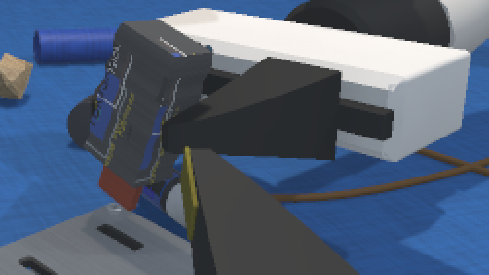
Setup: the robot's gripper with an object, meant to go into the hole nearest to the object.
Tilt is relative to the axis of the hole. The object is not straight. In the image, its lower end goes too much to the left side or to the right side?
left
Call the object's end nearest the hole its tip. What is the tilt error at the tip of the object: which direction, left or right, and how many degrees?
Left, 11°
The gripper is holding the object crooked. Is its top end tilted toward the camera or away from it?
toward
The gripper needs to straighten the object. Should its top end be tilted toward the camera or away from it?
away
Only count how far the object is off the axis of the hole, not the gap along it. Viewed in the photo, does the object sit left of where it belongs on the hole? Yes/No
Yes
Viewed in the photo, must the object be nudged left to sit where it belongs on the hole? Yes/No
No
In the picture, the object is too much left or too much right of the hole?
Too much left
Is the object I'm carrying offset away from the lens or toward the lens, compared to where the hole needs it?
It's offset away from the lens.
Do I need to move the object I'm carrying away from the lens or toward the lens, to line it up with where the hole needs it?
I need to move it toward the lens.
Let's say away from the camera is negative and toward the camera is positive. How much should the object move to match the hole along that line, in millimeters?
+7 mm
